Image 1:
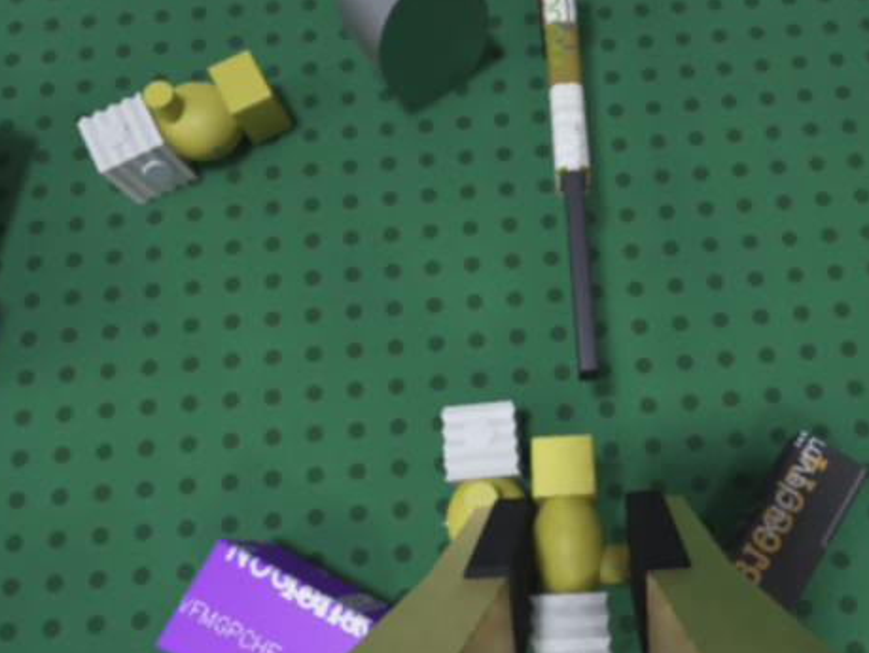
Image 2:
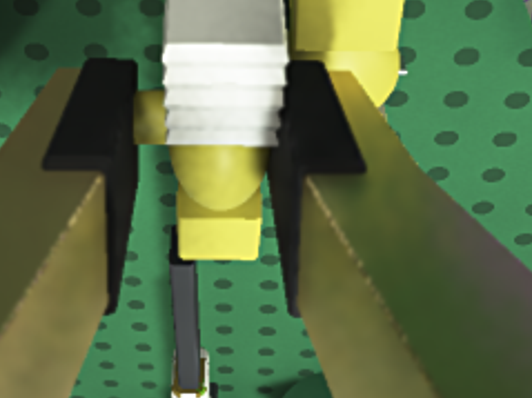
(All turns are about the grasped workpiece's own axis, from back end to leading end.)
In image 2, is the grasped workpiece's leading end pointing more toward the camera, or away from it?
Away
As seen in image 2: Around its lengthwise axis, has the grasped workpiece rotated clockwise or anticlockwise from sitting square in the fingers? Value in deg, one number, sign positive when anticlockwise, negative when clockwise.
0.0
